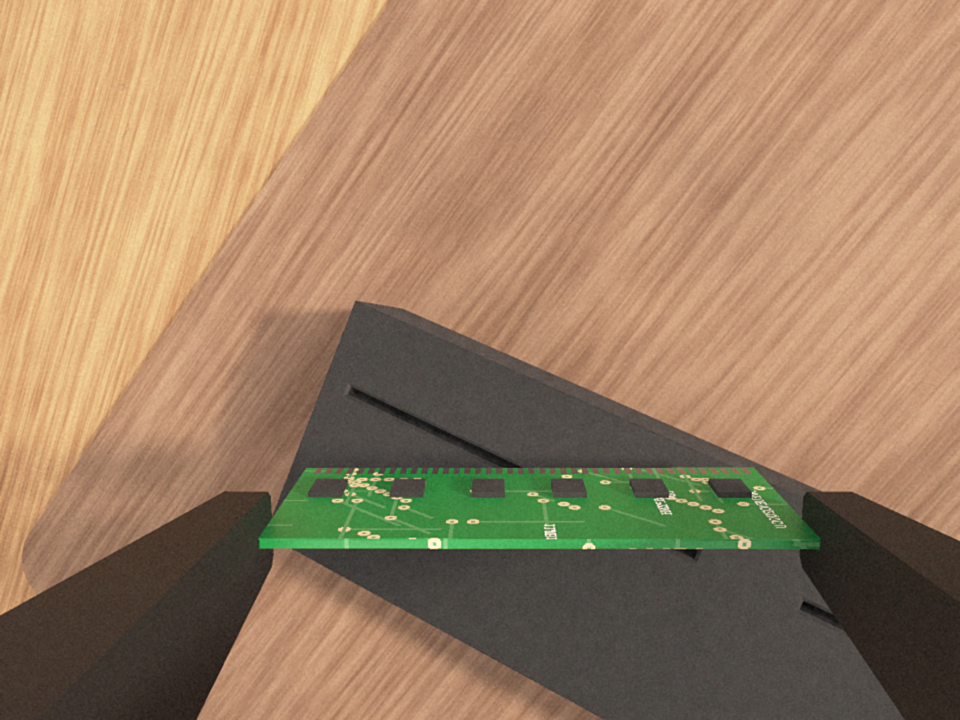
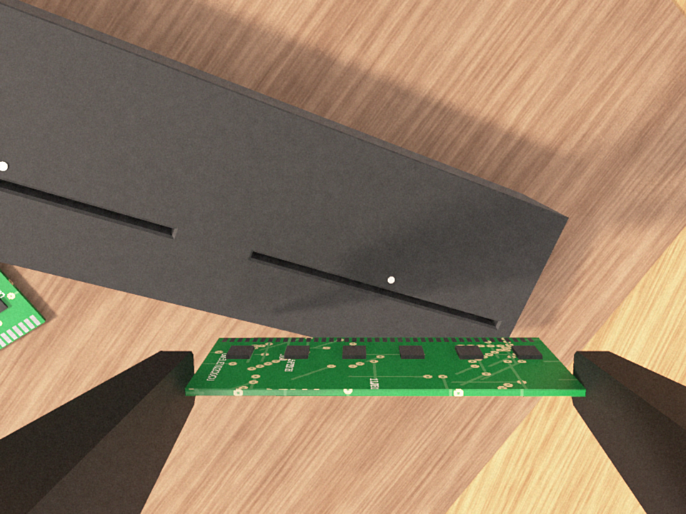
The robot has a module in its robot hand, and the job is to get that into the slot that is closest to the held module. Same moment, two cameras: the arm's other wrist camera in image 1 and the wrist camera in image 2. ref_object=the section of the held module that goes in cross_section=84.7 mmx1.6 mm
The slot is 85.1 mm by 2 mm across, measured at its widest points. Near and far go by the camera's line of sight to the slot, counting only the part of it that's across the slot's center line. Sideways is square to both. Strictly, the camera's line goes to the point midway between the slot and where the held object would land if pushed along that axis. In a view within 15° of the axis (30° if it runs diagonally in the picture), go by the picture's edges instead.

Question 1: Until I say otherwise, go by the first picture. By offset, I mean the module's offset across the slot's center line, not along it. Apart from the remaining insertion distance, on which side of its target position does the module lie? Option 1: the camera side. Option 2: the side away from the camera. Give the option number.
1

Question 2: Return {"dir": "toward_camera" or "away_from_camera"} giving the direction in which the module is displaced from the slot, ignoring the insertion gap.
{"dir": "toward_camera"}

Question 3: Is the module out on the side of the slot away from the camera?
No

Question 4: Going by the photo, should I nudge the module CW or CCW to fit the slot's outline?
Nudge it 21.5° CW.

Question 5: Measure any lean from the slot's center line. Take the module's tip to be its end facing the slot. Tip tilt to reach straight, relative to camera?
11.4° toward the camera.

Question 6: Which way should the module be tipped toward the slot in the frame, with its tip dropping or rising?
dropping

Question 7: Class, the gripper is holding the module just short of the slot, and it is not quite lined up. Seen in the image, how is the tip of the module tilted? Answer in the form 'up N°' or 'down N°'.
up 16.7°
